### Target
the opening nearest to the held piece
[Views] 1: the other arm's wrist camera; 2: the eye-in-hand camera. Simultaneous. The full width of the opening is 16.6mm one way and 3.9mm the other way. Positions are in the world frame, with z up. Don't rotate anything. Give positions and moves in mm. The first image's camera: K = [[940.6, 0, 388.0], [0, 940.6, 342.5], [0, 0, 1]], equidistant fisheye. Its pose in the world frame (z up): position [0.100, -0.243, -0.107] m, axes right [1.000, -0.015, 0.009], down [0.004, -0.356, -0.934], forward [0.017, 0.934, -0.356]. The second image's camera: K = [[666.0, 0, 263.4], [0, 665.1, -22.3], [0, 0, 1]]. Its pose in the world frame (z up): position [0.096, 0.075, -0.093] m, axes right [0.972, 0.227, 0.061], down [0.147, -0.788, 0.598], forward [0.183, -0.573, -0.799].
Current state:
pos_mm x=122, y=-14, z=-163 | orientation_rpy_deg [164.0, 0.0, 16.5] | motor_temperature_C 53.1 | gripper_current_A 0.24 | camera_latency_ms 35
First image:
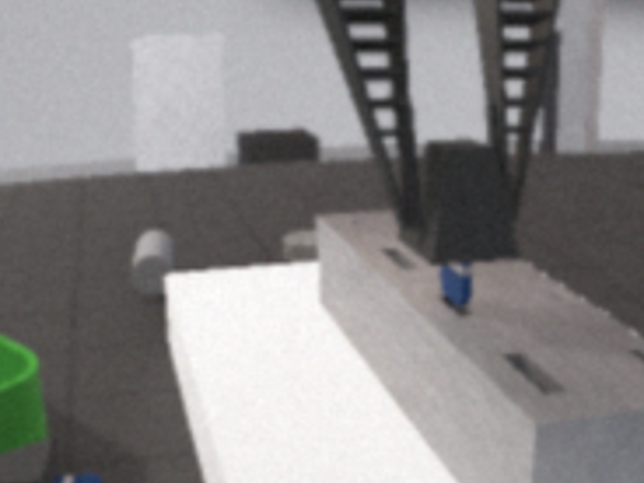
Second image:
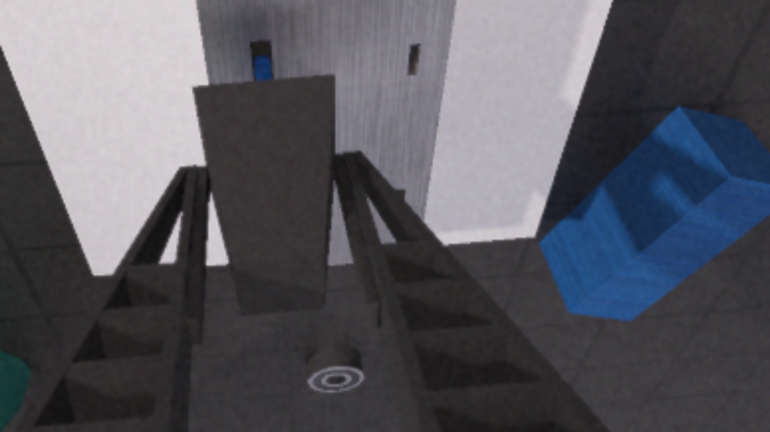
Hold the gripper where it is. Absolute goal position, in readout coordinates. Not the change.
x=122, y=-14, z=-163
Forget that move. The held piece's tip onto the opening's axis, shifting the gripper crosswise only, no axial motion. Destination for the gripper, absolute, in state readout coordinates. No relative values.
x=122, y=-14, z=-163
